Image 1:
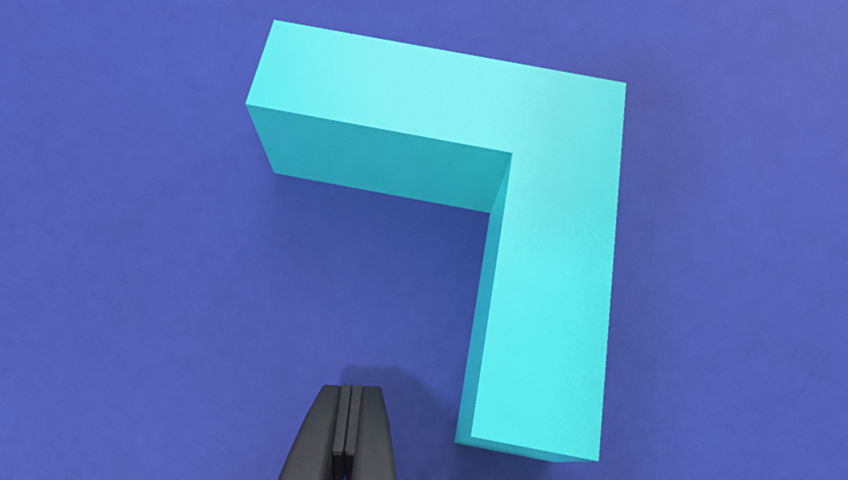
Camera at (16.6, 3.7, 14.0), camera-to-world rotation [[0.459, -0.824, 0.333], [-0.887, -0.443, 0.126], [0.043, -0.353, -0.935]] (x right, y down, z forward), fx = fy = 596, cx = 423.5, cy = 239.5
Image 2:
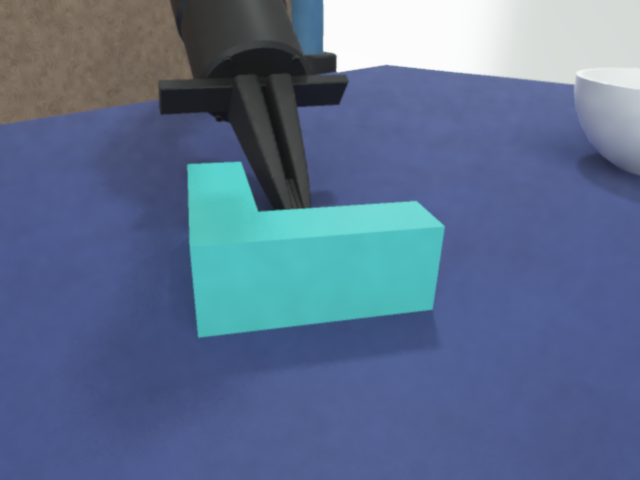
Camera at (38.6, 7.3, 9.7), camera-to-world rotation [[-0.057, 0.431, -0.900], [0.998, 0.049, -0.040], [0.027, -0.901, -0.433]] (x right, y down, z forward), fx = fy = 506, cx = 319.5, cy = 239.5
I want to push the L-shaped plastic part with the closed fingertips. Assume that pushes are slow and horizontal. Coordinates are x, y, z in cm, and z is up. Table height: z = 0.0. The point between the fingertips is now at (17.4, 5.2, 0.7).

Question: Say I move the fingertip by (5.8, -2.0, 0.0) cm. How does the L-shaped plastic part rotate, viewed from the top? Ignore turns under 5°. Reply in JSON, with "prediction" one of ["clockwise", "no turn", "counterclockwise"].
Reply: {"prediction": "counterclockwise"}

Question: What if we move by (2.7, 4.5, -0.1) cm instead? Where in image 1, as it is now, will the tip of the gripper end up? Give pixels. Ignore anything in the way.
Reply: (249, 208)
